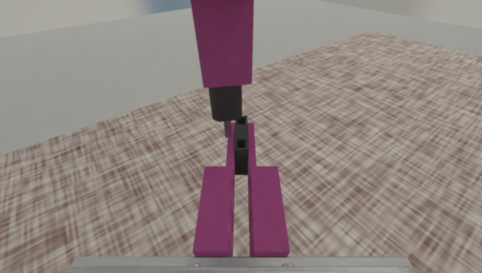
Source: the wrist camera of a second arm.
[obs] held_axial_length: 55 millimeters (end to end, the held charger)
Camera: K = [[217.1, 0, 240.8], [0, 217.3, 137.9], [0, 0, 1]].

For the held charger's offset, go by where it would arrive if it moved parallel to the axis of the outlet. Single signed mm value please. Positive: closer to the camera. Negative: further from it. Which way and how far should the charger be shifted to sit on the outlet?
8
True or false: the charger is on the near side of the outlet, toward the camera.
False
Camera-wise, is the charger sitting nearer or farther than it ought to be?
farther
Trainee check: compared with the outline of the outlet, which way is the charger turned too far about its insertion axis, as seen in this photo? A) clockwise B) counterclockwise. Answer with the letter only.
B
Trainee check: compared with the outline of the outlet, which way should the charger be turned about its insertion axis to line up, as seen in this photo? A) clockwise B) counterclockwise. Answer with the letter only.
A
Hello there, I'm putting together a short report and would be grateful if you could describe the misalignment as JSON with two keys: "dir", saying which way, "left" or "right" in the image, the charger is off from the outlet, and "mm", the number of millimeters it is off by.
{"dir": "left", "mm": 9}
